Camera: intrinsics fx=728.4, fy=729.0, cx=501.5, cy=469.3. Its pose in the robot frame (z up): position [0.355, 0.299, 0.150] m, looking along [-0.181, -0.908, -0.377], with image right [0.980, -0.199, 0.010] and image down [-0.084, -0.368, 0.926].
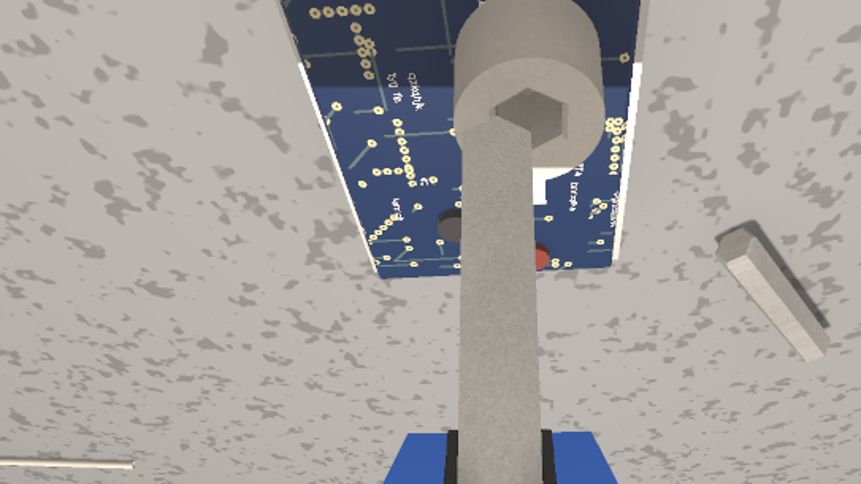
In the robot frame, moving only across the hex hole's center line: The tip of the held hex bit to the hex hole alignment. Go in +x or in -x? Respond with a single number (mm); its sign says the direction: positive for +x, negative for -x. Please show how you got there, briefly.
Move right ≈ 4.3 mm, along [0.99, -0.17, 0.00]
Move away from the camera ≈ 5.3 mm, along [-0.17, -0.99, 0.00]
x: 4.3 × 0.99 + 5.3 × -0.17 = 3.4 mm
Answer: 3.4
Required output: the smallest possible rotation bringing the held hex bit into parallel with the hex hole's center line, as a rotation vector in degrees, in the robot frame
[0, 0, 0]
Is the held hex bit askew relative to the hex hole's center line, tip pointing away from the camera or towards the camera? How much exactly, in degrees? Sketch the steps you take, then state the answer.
If it were straight, the held hex bit would be seen about 44° from end-on
It's seen about 44° from end-on
Its rear end leans 44 - 44 = 0°
Answer: 0°
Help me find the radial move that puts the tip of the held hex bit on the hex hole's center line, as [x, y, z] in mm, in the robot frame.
[3.4, -6.0, 0.0]
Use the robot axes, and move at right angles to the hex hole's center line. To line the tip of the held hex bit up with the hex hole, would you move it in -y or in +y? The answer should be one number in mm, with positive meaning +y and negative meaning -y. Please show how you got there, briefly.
Move right ≈ 4.3 mm, along [0.99, -0.17, 0.00]
Move away from the camera ≈ 5.3 mm, along [-0.17, -0.99, 0.00]
y: 4.3 × -0.17 + 5.3 × -0.99 = -6.0 mm
Answer: -6.0
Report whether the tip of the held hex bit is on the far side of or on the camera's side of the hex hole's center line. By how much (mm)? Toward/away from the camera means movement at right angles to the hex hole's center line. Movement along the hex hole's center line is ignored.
Camera's side, 5.3 mm
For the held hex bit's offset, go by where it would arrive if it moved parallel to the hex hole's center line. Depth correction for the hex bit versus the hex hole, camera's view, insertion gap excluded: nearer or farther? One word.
farther
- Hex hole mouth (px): (529, 125)
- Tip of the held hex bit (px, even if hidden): (496, 144)
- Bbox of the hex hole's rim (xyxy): [495, 95, 562, 153]
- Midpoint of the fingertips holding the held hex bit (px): (499, 456)
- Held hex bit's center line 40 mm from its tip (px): (499, 427)
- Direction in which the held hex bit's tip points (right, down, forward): [-0.01, -0.93, 0.38]
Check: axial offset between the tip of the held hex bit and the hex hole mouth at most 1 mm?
No
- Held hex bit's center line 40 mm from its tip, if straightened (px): (499, 427)
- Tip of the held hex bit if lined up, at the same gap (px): (530, 174)
